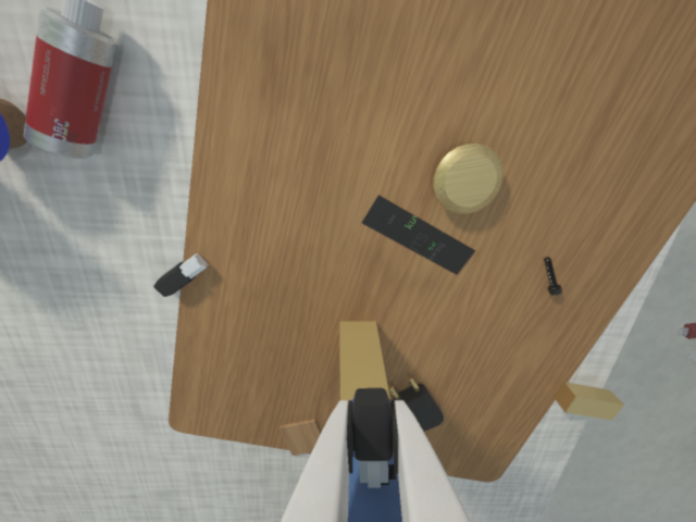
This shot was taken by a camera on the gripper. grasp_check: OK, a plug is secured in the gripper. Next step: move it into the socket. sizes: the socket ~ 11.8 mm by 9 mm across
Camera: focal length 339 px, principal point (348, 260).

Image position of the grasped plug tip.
(374, 475)
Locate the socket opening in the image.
(381, 472)
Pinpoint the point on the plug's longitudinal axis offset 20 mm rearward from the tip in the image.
(372, 439)
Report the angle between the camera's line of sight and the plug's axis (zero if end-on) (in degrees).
38
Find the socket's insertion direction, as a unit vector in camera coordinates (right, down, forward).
[0.00, 0.91, 0.41]
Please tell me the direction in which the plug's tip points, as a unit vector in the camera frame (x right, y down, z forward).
[0.05, 0.94, 0.33]
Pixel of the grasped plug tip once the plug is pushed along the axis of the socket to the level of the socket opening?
(373, 479)
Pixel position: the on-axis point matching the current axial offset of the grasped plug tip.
(382, 468)
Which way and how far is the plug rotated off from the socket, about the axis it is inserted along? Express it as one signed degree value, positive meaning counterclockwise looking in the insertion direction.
-4°
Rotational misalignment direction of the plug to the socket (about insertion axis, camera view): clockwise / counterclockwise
clockwise
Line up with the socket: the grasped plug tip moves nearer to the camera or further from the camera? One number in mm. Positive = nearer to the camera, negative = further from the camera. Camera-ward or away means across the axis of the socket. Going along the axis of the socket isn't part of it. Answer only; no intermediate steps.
-4
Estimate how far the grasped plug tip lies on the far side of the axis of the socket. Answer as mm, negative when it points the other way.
-4
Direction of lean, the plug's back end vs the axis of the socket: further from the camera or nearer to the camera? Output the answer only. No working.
Further
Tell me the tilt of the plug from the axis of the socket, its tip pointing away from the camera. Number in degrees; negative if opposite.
-4
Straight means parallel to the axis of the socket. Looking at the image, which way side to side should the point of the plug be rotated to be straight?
Left
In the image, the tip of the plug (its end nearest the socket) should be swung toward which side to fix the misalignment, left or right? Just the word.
left
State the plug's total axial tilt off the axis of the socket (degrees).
6
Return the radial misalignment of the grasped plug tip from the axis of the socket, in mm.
5
